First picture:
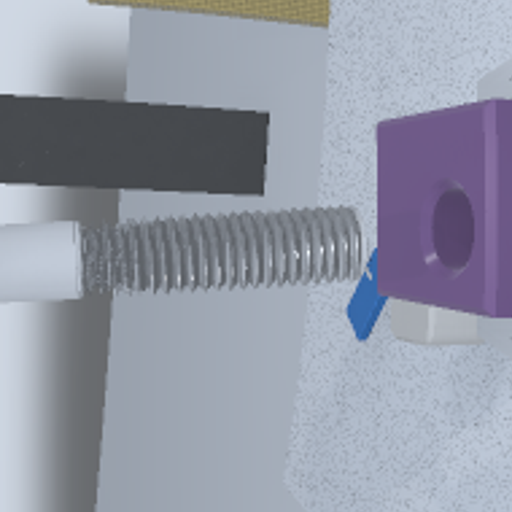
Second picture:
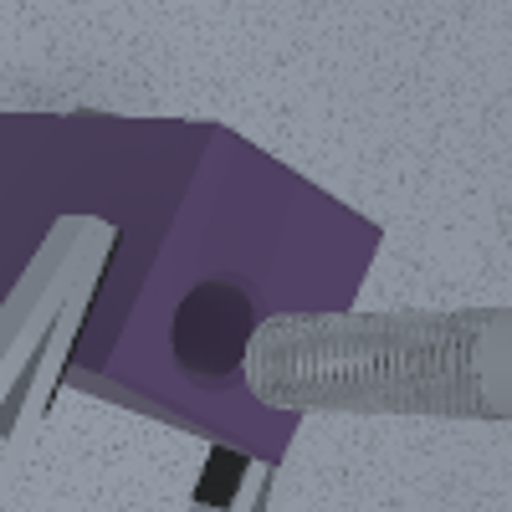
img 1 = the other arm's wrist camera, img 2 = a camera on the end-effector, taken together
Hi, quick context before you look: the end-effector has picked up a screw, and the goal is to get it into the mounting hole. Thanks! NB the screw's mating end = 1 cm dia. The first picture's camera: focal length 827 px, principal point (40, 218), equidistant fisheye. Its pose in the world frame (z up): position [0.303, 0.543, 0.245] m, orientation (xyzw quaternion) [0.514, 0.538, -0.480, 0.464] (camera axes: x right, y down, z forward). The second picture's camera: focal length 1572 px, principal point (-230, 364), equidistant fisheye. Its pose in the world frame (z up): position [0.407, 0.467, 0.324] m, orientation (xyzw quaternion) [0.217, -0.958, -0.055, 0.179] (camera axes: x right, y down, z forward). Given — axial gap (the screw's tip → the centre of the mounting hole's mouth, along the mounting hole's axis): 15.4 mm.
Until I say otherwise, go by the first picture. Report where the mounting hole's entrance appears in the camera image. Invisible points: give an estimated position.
(445, 229)
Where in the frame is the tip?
(355, 242)
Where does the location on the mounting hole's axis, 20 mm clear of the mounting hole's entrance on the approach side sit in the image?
(317, 230)
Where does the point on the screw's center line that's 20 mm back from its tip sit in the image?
(203, 252)
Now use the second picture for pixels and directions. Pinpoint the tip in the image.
(280, 362)
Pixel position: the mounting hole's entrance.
(220, 331)
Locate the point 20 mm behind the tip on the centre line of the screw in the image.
(402, 362)
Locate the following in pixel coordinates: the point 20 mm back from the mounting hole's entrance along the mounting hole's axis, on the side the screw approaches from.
(323, 359)
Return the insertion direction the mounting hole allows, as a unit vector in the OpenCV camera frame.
[-0.28, -0.16, 0.95]
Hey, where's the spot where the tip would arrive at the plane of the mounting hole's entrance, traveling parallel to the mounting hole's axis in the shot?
(203, 340)
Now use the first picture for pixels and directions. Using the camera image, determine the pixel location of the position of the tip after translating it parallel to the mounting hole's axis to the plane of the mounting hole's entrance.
(453, 241)
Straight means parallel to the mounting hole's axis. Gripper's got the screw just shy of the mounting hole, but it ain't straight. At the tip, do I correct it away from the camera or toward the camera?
Away
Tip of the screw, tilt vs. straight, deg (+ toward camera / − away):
9°
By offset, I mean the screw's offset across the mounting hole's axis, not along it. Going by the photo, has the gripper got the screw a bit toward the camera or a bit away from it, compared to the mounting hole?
A bit toward the camera, 1.9 mm.
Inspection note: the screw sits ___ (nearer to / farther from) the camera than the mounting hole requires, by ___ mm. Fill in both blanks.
Nearer to, 1.9 mm
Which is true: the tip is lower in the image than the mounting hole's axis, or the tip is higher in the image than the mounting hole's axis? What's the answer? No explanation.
Lower
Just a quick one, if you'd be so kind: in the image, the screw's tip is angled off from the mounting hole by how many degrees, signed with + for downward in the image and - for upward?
-3°
